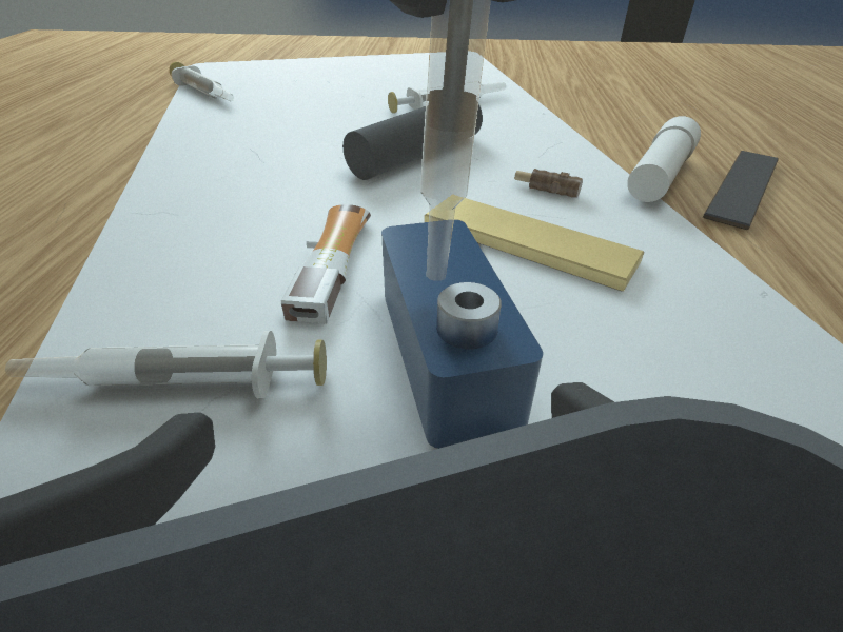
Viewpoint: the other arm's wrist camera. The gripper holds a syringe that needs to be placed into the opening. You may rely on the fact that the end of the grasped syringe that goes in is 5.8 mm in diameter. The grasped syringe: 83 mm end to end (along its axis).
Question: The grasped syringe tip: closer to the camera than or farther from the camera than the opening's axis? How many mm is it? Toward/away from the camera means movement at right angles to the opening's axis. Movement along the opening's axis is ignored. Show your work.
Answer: Leading end at (436, 275), opening at (469, 300)
Gap along the axis ≈ 0.4 mm
Pushed straight in, it lands at (435, 277)
Its miss has a component of 20.9 px farther from the camera
Scale that way ≈ 2.54 px/mm
Offset = 20.9 / 2.54 = 8.2 mm
Answer: 8.2 mm farther
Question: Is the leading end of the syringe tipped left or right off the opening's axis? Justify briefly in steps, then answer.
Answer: Leading end at (436, 275)
50 mm back along its center line: (457, 40)
If it were straight, that would be at (442, 44)
The difference has a component of 14.3 px right
At about 5.53 px/mm, that's 14.3 / 5.53 = 2.6 mm
Its back end leans asin(2.6 / 50) = 3° that way, so its leading end points left
Answer: Left
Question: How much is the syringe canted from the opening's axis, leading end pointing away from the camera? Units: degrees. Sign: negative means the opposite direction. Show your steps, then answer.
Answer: Leading end at (436, 275)
50 mm back along its center line: (457, 40)
If it were straight, that would be at (442, 44)
The difference has a component of 6.3 px farther from the camera
At about 1.23 px/mm, that's 6.3 / 1.23 = 5.1 mm
Its back end leans asin(5.1 / 50) = 6° that way, so its leading end points closer to the camera
Answer: -6
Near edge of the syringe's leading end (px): (435, 280)
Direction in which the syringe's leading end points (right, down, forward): [-0.06, 0.83, 0.56]
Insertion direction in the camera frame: [-0.01, 0.77, 0.64]
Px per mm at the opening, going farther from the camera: 2.7
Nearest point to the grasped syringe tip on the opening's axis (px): (469, 298)
